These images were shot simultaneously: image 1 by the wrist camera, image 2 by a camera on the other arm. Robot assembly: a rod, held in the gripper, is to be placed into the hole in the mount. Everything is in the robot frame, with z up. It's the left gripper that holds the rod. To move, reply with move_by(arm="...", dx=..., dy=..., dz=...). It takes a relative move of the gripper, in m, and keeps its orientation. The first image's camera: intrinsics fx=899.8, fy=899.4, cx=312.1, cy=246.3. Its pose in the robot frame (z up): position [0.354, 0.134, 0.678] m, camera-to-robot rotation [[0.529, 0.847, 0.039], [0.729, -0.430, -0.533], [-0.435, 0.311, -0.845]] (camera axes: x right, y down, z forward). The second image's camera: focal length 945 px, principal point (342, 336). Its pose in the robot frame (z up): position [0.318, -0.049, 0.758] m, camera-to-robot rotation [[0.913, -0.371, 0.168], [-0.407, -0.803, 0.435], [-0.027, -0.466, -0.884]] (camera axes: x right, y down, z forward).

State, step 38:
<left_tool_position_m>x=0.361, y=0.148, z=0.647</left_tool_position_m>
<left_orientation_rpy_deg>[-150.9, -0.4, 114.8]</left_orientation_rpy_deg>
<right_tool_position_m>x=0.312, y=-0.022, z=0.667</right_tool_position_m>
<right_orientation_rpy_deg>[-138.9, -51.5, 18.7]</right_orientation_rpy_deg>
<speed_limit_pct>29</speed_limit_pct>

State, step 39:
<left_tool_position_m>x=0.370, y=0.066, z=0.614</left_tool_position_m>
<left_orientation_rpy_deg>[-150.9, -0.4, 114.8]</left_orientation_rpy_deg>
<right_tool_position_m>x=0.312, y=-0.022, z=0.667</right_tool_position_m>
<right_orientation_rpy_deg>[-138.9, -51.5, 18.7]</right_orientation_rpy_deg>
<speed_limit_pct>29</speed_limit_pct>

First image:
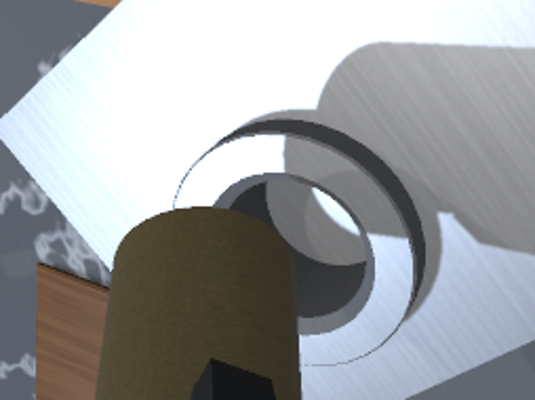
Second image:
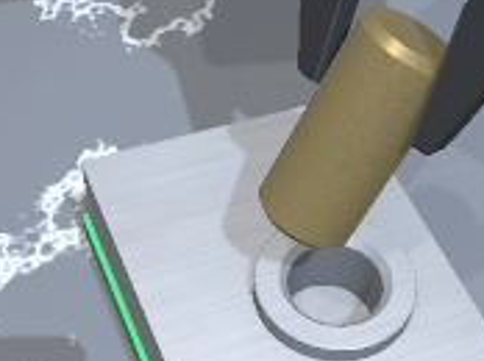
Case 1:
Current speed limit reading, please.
29%
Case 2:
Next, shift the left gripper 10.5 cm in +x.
move_by(arm="left", dx=0.105, dy=0.000, dz=0.000)
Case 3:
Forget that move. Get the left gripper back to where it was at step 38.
move_by(arm="left", dx=-0.009, dy=0.082, dz=0.033)
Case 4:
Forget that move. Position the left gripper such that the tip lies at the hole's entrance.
move_by(arm="left", dx=0.006, dy=-0.004, dz=-0.022)
